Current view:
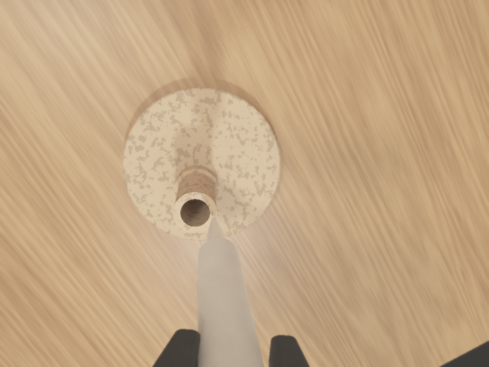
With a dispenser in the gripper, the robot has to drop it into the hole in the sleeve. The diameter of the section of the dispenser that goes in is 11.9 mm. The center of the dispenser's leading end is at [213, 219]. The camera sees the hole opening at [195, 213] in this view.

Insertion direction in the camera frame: [-0.10, -0.26, 0.96]
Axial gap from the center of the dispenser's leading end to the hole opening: 3.0 mm
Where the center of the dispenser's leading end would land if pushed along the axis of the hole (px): [213, 216]
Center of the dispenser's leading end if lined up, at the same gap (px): [195, 215]
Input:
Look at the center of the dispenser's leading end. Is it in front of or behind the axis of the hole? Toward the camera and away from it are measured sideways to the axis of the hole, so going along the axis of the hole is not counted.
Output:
Behind
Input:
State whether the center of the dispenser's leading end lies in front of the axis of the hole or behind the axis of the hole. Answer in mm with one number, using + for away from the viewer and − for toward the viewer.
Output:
2.0
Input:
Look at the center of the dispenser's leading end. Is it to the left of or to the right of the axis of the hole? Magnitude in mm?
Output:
Right, 8.3 mm
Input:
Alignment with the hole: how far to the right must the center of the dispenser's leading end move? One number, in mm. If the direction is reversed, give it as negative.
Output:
-8.3
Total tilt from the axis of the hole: 1°
